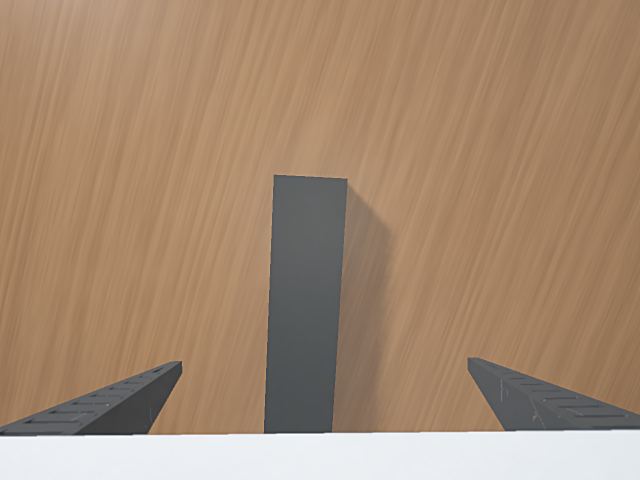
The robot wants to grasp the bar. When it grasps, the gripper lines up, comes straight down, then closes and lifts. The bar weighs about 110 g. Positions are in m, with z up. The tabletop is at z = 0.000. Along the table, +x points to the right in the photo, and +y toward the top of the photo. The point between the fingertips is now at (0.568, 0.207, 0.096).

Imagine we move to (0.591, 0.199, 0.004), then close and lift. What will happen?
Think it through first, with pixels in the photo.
Open fingertips: (281, 308) and (442, 306)
Their height above the table: 0.004 m
Way in: a finger hits the bar at (271, 319).
Answer: A finger hits the bar on the way in.

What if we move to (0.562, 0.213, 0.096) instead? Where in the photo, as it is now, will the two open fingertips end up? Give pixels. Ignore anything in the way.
(162, 352) and (448, 348)

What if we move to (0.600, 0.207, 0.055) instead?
(287, 326) and (501, 323)
